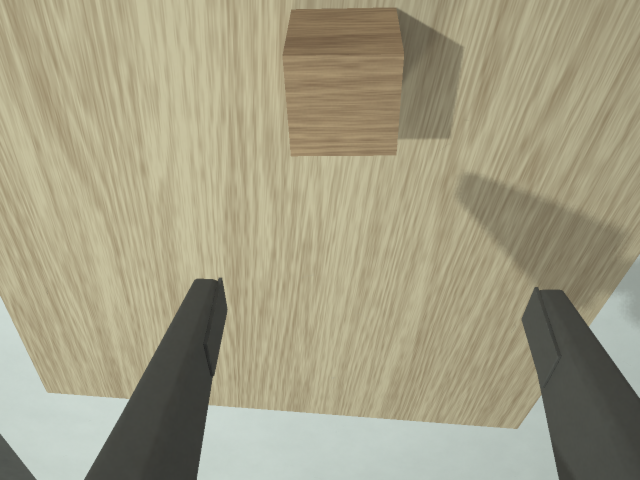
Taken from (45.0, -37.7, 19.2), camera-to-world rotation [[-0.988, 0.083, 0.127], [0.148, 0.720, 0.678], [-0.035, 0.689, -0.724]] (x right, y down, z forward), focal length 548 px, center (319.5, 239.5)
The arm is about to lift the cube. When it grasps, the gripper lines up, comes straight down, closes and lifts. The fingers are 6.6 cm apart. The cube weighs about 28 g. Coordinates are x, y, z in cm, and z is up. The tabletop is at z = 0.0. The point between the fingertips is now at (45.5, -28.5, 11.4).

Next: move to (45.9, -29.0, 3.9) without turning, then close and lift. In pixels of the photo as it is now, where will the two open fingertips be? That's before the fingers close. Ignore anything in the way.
(246, 102) and (458, 107)

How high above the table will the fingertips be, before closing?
3.9 cm

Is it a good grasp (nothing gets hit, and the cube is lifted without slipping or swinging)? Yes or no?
No
